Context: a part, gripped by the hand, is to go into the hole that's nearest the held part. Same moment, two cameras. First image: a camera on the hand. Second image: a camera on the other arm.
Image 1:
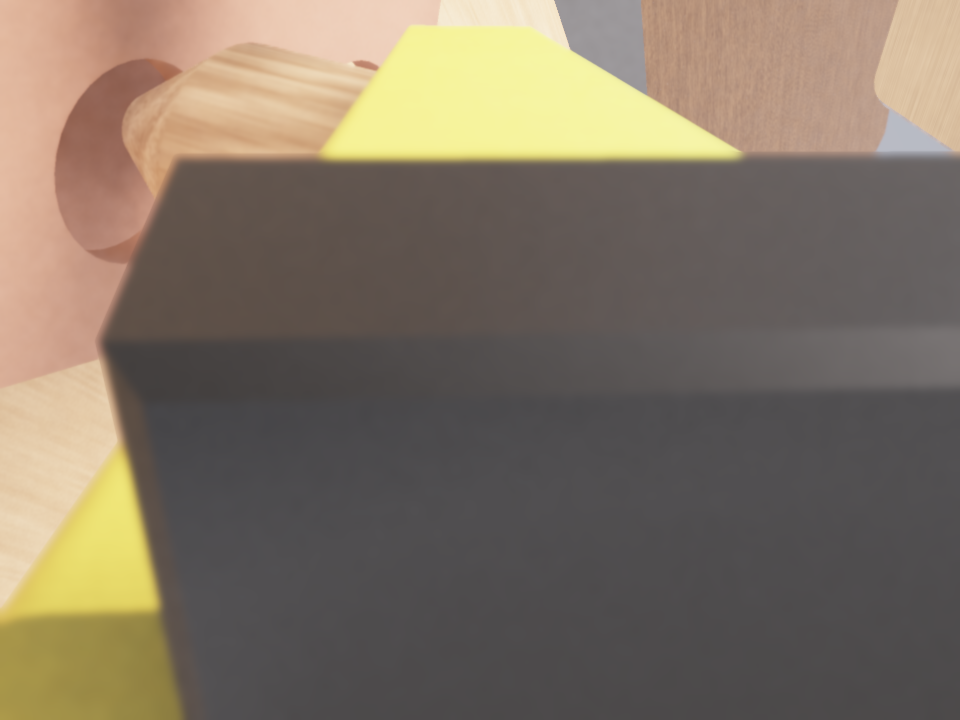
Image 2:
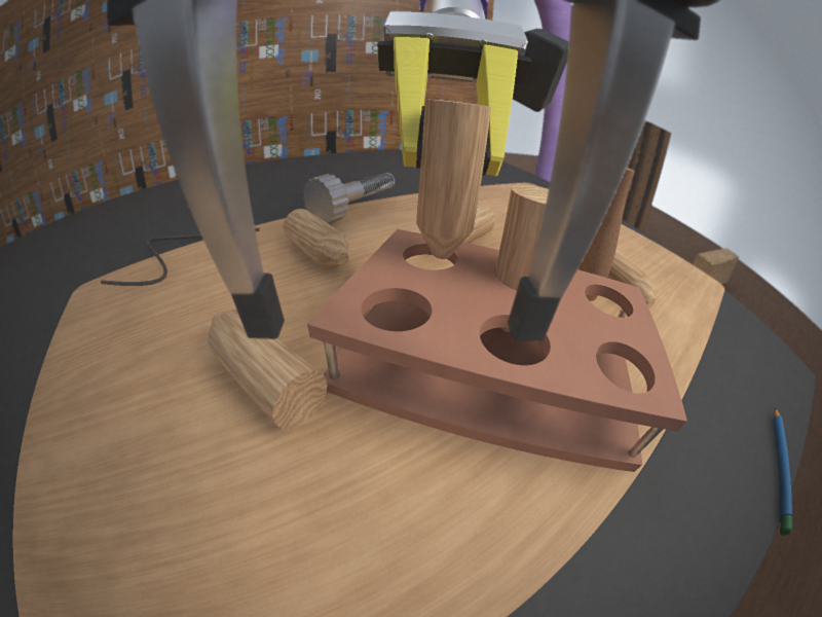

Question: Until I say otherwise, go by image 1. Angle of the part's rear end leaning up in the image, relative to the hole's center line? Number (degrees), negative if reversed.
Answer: 1
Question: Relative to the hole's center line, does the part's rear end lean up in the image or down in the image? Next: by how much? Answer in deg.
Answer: 1° up
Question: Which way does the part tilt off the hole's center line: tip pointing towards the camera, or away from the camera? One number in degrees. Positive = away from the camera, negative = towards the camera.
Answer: 0
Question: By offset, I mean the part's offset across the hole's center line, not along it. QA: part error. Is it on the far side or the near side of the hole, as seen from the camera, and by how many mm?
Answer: Near side, 2.4 mm
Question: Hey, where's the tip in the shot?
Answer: (147, 127)
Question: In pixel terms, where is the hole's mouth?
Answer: (141, 164)
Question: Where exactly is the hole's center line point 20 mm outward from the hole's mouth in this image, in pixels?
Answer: (247, 200)
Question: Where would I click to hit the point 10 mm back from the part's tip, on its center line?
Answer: (200, 143)
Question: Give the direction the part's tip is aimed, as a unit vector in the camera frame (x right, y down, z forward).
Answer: [-0.85, -0.32, 0.41]
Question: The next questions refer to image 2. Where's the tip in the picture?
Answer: (441, 254)
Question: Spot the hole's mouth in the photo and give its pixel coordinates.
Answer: (430, 255)
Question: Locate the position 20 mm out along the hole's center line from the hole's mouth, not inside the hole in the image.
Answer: (433, 221)
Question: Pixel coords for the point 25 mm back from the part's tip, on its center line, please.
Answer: (446, 211)
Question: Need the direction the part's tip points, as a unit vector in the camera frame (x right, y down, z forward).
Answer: [-0.06, 0.79, 0.61]
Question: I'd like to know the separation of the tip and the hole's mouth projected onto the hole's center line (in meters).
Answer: 0.0016
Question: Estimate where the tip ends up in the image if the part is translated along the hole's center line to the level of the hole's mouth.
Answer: (441, 257)
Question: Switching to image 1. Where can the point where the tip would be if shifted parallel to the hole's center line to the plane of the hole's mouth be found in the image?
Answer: (139, 124)
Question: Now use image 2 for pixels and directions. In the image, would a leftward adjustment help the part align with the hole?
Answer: Yes
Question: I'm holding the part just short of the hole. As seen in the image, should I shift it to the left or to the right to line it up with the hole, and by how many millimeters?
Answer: To the left, 5.8 mm
